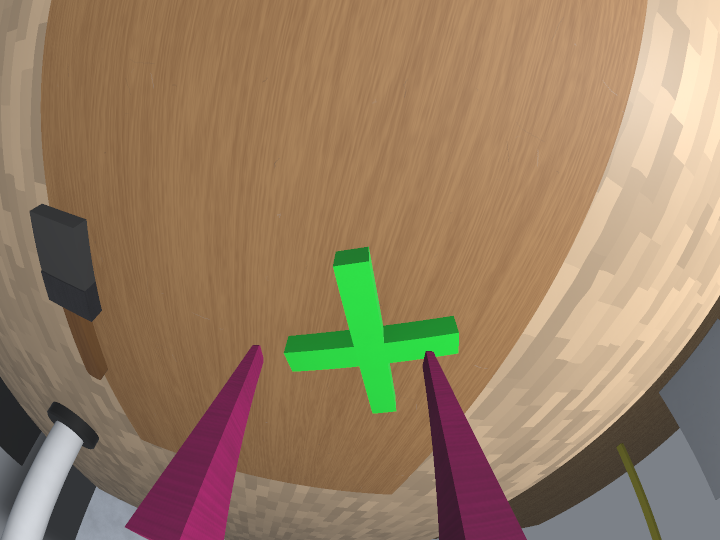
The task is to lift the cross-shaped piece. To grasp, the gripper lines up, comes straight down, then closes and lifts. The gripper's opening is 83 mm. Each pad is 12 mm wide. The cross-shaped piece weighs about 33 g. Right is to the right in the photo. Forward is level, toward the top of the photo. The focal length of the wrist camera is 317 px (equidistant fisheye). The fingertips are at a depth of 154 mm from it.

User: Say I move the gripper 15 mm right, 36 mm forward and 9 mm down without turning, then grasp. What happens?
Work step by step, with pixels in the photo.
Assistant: Open fingertips: [283, 285] and [461, 289]
Their height above the table: 7 mm
Way in: clear.
The fingers overlap it by 6 mm from their tips.
Width at the pads: 15 mm
Once gripped, the pads press on it head-on.
Weight: about 33 g
Center of mass: [371, 346], 38 mm horizontally from the middle of where it's gripped
The pads can hold that.
Answer: It's held firmly, and lifts cleanly.

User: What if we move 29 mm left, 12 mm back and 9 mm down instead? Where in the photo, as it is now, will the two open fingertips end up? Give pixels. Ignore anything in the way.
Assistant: [224, 351] and [366, 360]

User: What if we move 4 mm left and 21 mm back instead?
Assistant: [262, 377] and [410, 383]

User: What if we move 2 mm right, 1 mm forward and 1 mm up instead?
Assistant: [264, 352] and [428, 357]

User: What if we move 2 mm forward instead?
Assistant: [261, 349] and [424, 355]
